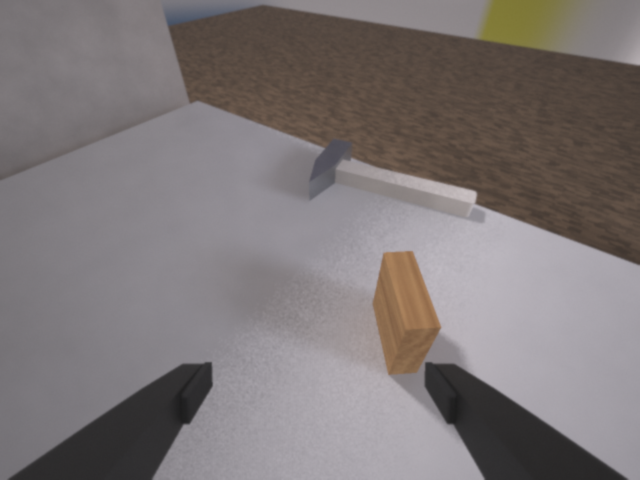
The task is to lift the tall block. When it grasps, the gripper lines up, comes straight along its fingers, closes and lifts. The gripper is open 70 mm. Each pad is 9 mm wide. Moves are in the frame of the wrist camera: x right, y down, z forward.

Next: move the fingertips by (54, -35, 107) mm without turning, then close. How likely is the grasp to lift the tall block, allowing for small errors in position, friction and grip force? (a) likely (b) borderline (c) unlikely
b

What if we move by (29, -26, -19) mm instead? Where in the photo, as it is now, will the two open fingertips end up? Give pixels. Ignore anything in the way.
(297, 307) and (553, 307)

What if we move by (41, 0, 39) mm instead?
(332, 337) and (487, 337)

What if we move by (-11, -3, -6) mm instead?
(170, 372) and (394, 372)

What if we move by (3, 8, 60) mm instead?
(256, 340) and (391, 340)
